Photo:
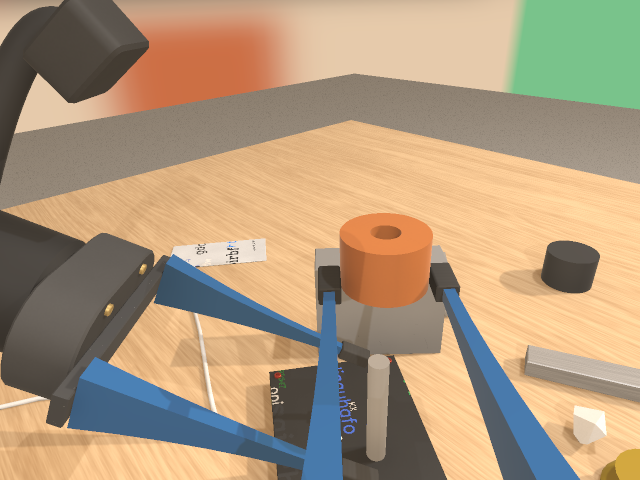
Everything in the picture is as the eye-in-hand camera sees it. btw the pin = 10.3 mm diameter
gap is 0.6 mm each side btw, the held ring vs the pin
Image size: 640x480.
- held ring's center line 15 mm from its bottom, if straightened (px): [385, 248]
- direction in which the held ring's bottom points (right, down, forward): [0.03, 0.88, 0.47]
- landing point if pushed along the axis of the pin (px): [380, 387]
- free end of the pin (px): [378, 361]
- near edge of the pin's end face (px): [378, 369]
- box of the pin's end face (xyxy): [368, 354, 389, 369]
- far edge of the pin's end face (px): [379, 354]
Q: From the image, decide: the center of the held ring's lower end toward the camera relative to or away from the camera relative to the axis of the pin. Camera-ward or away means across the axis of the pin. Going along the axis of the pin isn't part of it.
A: toward
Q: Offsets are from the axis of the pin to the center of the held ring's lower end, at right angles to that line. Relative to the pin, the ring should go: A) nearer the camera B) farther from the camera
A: B
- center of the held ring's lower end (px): [383, 282]
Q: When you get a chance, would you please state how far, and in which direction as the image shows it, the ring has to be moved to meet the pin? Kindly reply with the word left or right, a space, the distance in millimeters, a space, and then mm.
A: left 1.0 mm
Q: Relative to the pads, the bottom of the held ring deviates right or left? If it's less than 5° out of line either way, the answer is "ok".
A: ok
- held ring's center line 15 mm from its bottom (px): [385, 248]
